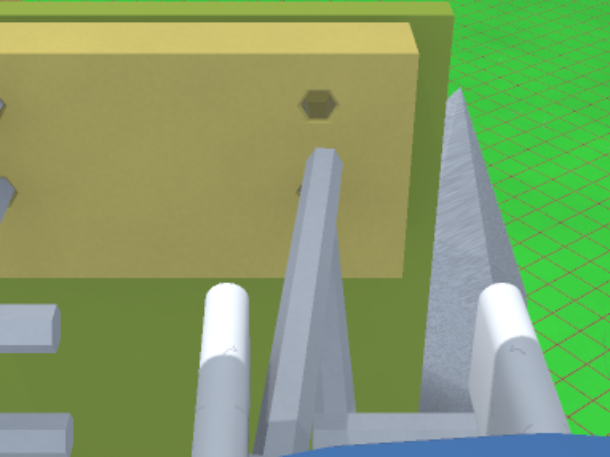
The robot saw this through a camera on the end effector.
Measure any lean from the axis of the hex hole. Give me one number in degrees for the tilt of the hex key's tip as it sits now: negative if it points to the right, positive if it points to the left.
-7°

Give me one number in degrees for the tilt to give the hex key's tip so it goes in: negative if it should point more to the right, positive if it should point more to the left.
+7°

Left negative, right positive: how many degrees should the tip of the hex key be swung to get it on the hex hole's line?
-7°

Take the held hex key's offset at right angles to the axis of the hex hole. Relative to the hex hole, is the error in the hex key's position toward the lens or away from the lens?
Away from the lens
